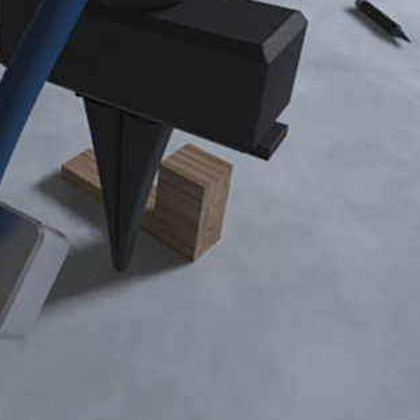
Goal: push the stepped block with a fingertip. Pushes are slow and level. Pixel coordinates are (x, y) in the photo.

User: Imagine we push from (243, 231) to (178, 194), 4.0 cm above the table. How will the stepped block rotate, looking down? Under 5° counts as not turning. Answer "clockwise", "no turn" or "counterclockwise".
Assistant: clockwise
